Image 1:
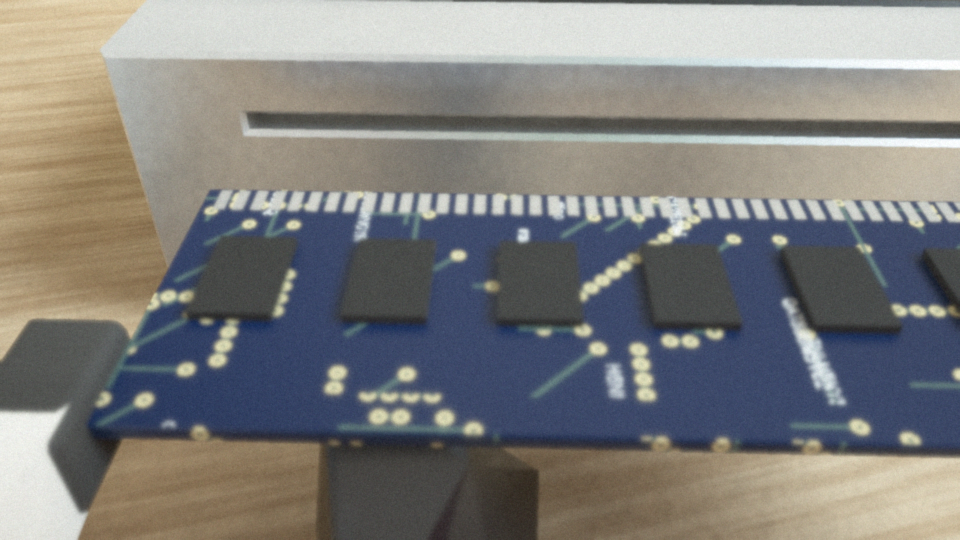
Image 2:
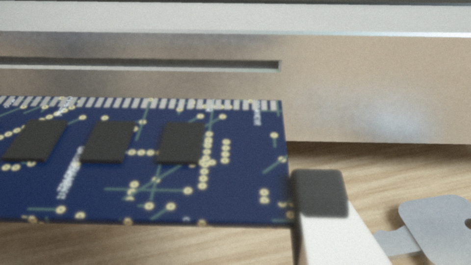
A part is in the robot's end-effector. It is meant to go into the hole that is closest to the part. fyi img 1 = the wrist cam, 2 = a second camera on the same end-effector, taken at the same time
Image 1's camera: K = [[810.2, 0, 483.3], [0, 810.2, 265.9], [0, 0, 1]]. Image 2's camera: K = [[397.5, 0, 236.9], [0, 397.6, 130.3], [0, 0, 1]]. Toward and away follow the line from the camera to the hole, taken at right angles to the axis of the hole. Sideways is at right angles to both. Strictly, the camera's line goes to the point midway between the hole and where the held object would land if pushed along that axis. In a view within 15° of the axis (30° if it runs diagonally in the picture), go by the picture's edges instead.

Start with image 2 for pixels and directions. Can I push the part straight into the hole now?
Yes. It's lined up and straight, so push it straight in.
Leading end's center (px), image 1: [652, 201]
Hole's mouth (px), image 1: [634, 129]
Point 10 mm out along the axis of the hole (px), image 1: [645, 171]
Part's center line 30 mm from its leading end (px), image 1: [701, 409]
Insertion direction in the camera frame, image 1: [0.03, -0.63, 0.78]
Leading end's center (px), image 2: [63, 99]
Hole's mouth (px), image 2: [86, 63]
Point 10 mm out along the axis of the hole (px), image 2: [73, 84]
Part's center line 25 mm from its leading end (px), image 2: [10, 179]
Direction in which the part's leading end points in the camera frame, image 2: [0.03, -0.63, 0.78]
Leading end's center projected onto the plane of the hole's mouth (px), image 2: [86, 63]
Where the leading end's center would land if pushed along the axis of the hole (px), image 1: [634, 129]
